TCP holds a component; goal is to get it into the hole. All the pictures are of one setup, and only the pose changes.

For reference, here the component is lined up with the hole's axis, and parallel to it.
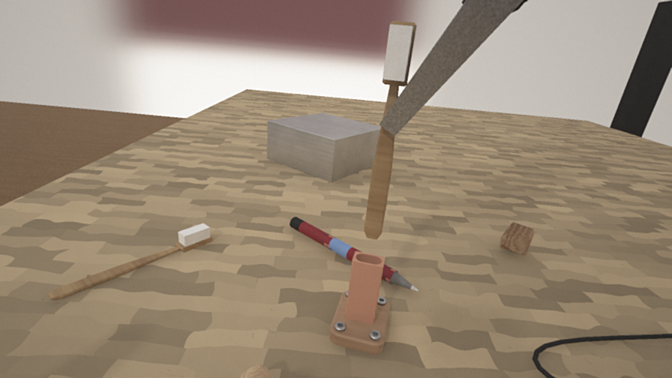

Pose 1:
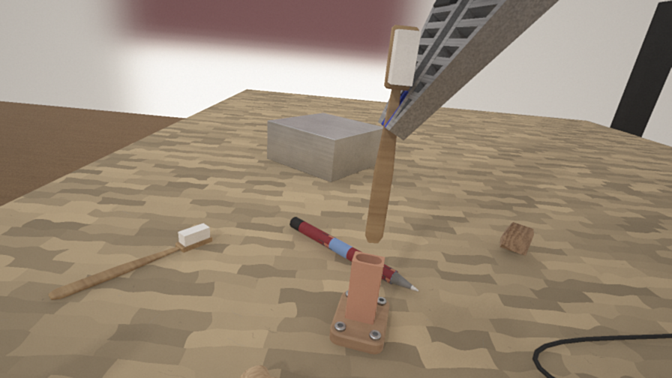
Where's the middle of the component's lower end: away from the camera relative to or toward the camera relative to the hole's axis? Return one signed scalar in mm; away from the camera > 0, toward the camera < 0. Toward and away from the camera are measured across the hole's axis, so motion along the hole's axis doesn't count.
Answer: -1.4

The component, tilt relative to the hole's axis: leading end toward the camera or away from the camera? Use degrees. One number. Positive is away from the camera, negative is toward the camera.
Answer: -0.3

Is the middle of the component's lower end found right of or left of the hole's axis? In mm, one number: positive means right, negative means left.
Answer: 0.9

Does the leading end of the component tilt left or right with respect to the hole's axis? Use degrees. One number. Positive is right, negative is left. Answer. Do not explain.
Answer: -0.1

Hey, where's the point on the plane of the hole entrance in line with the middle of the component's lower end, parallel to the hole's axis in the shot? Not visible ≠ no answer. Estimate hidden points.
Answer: (370, 260)

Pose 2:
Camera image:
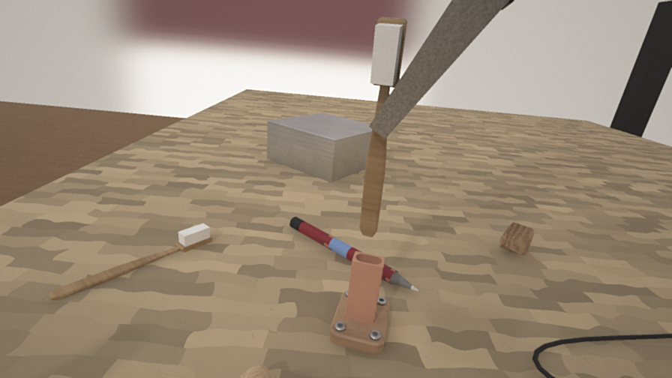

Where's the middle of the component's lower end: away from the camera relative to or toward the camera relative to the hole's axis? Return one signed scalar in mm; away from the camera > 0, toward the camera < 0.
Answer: 0.2

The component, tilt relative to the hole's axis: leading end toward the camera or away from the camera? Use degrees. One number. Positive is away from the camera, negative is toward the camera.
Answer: 8.1

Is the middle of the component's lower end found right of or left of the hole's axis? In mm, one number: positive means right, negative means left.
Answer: -2.4

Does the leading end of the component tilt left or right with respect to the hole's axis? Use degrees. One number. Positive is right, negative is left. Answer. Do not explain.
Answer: 1.1

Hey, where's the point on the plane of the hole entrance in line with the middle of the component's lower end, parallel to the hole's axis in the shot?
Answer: (364, 258)

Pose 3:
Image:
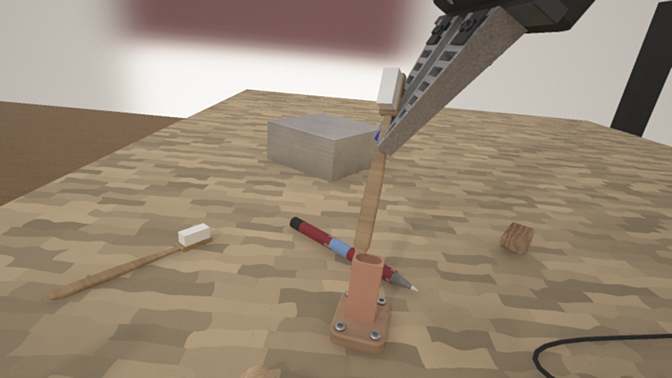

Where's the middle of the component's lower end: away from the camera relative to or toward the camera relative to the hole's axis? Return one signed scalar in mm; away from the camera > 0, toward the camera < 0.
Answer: 0.5

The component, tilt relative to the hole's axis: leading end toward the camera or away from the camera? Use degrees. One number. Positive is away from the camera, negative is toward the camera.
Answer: -29.0

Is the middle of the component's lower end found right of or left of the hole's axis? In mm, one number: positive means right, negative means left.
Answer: -5.2

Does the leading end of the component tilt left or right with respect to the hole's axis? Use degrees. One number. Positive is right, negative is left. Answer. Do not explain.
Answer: -3.5

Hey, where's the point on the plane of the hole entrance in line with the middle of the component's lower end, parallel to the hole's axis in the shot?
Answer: (359, 256)

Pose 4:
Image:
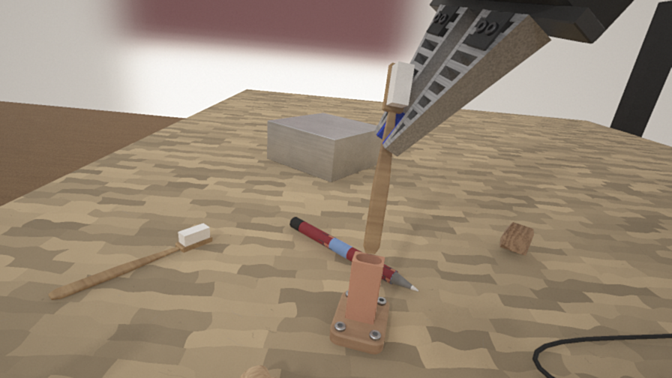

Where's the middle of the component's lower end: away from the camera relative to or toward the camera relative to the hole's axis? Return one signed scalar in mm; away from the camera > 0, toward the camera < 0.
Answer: 5.0

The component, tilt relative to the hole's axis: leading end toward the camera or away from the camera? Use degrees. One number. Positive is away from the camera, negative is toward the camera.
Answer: -19.2

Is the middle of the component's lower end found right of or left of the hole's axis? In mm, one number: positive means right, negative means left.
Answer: 0.4

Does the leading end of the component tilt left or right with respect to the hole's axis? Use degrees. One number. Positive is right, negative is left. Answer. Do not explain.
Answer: -0.4

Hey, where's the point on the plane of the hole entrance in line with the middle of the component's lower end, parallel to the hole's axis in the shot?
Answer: (370, 254)

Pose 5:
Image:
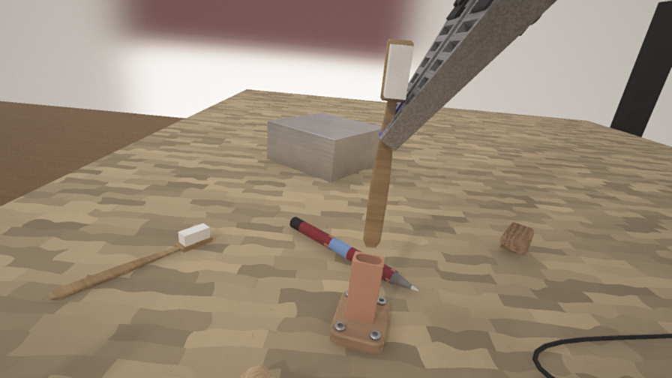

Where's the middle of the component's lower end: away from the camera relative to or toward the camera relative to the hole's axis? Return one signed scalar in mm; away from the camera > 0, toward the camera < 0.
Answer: 2.8

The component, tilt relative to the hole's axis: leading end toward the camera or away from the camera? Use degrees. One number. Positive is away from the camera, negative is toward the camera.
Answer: 2.0

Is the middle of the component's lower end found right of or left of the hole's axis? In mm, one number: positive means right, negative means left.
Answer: 0.1

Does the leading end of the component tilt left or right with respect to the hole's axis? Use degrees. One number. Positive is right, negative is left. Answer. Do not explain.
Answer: 0.1

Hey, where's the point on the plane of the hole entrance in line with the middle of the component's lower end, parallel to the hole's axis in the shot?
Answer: (369, 256)
